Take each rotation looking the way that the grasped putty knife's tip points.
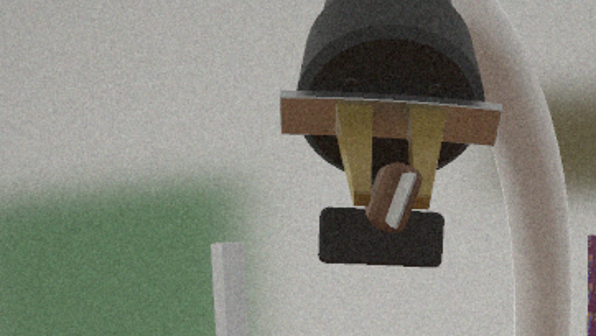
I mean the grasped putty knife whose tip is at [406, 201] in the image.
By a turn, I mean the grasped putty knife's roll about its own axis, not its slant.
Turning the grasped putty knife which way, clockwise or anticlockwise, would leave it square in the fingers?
Clockwise

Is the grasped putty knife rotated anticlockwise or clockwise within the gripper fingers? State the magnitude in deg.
16° anticlockwise
